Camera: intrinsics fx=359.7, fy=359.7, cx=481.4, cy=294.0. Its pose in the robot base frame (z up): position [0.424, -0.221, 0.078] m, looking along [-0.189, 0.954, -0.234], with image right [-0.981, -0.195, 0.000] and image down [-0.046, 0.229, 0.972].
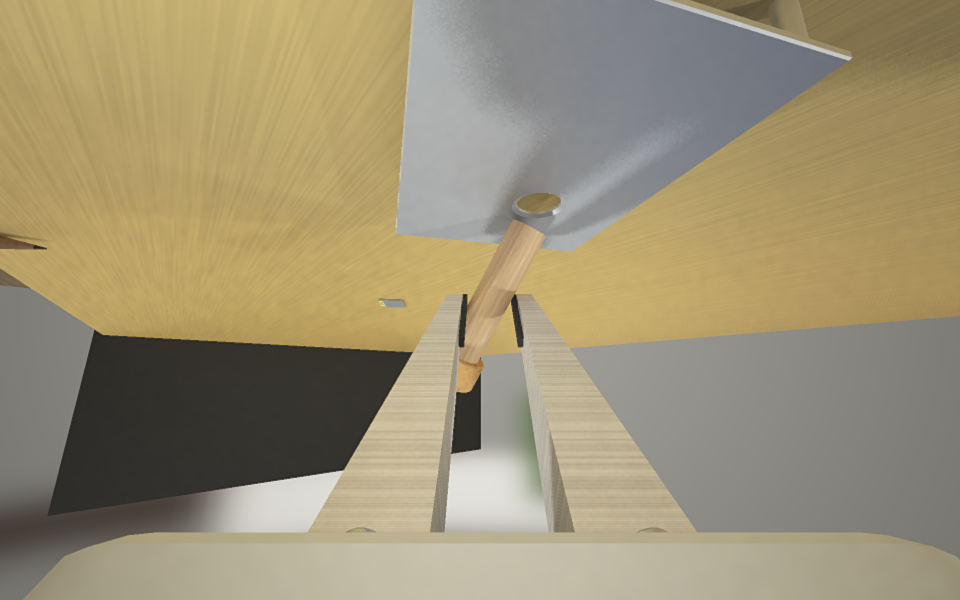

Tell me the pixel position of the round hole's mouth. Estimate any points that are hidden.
(538, 206)
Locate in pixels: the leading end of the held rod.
(529, 228)
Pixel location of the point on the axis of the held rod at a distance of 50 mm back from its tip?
(467, 342)
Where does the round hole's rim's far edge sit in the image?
(538, 216)
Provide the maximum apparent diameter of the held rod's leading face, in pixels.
37 px
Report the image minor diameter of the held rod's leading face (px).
4 px
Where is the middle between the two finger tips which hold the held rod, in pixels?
(489, 298)
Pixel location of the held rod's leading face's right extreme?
(545, 236)
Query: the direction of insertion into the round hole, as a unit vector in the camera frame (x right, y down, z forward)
[0.00, -0.97, 0.23]
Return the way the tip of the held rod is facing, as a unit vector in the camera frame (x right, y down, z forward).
[0.46, -0.88, -0.13]
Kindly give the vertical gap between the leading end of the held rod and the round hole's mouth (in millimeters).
4.1 mm
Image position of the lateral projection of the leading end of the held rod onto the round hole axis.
(539, 217)
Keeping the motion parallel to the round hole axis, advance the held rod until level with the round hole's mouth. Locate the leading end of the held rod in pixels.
(528, 217)
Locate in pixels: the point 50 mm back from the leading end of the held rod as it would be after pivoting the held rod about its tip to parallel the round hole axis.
(533, 363)
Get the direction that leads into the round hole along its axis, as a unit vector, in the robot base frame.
[0.00, 0.00, -1.00]
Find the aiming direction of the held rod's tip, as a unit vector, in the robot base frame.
[-0.39, -0.41, -0.82]
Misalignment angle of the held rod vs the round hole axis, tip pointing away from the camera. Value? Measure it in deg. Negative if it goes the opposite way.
-17.0
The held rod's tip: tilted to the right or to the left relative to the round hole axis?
right
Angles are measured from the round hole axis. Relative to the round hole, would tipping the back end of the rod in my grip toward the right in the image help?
Yes
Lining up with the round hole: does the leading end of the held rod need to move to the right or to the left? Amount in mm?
right, 3.7 mm
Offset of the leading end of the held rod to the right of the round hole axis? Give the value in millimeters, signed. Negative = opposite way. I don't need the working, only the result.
-3.7
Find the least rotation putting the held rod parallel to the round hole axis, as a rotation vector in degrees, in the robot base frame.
[25, -24, 0]
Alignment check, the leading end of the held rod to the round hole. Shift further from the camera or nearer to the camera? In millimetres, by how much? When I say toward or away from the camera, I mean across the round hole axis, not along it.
nearer, 8.8 mm
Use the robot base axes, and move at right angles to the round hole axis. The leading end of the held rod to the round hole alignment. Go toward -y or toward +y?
-y
